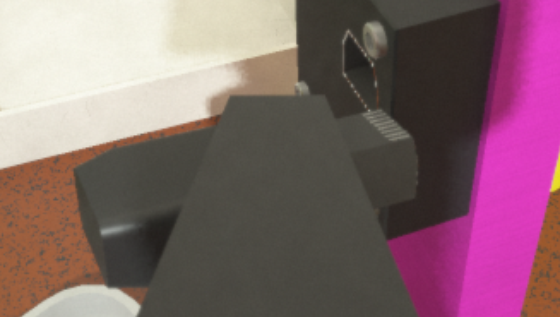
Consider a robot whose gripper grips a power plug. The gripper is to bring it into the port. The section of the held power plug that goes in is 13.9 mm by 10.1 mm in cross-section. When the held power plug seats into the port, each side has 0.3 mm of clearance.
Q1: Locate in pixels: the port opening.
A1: (359, 72)
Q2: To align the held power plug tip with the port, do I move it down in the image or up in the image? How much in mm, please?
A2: up, 14.1 mm
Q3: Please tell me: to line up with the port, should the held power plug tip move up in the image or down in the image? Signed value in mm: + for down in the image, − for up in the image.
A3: -14.1
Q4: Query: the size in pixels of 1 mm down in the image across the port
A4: 5.7
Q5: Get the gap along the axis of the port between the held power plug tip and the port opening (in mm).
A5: 2.0 mm
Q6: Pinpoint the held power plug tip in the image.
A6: (395, 149)
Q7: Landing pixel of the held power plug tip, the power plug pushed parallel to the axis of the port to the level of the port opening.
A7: (407, 145)
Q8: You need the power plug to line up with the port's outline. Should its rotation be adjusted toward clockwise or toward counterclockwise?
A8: It should be adjusted toward clockwise.
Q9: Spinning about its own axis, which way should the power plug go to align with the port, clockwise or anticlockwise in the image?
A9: It should go clockwise.
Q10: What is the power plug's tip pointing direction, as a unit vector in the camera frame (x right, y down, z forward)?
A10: [0.91, -0.21, 0.35]
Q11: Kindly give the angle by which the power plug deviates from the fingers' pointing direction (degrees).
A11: 66°
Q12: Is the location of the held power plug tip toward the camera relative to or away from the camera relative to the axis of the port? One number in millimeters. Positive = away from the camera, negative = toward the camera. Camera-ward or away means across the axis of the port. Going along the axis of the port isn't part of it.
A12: -12.4
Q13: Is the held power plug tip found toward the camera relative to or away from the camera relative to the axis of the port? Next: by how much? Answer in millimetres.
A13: toward, 12.4 mm
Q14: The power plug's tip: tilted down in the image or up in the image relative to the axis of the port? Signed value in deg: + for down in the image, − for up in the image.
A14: 2
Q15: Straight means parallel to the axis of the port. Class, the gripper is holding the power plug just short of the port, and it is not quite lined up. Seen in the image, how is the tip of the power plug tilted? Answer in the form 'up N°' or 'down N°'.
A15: down 2°
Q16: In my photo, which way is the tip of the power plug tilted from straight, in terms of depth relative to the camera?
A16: Away from the camera
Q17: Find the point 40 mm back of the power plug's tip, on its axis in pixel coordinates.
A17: (156, 209)
